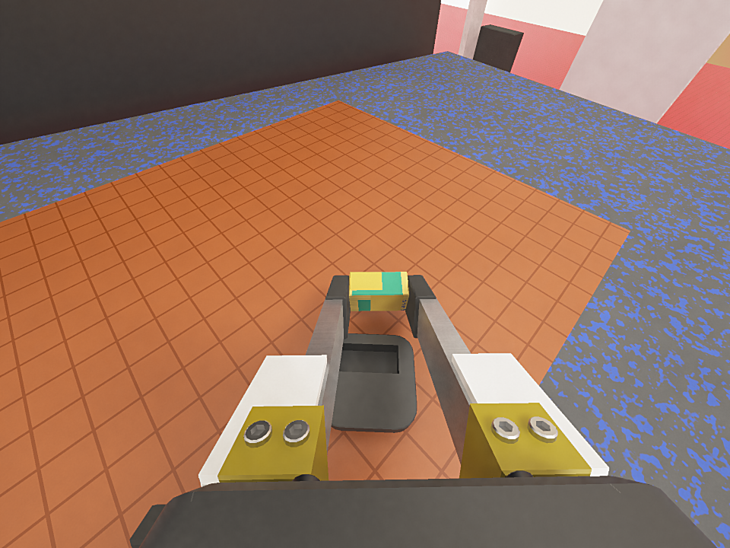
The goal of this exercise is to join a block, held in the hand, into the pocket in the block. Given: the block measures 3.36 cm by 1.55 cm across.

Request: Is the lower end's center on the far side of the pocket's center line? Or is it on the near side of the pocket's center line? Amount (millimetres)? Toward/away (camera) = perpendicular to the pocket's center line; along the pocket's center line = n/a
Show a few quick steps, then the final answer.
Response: Lower end at [377, 300], pocket at [368, 357]
Gap along the axis ≈ 4.5 mm
Pushed straight in, it lands at [377, 303]
Its miss has a component of 54.1 px to the far side
Scale that way ≈ 1.52 px/mm
Offset = 54.1 / 1.52 = 35.6 mm
Answer: 35.6 mm to the far side
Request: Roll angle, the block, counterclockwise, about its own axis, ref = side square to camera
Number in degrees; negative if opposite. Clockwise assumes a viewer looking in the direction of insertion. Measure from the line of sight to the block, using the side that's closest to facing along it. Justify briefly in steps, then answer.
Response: Across its lower end, its midline runs from [352, 300] to [403, 299]
Square to the camera, that would run from [352, 298] to [403, 301]
So it's rolled about 5° counterclockwise
Answer: +5
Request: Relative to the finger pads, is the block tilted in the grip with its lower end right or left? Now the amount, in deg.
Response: 0°
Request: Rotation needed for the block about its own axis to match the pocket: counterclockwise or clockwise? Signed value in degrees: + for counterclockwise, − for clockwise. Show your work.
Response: Across its lower end, its midline runs from [352, 300] to [403, 299]
Matched to the pocket, that would run from [352, 299] to [403, 301]
So it's rolled about 3° counterclockwise
Answer: -3
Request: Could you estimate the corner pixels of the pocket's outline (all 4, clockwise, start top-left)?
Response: [339, 343], [398, 345], [399, 373], [336, 371]
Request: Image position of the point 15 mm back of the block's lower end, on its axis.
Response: [378, 288]
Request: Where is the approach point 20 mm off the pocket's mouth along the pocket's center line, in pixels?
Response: [368, 343]
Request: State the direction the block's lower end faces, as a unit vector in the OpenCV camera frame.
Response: [-0.01, 0.56, 0.83]
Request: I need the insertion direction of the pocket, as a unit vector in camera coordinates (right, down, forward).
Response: [-0.01, 0.61, 0.79]
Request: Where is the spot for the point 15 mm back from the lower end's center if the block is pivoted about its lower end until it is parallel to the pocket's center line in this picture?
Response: [378, 286]
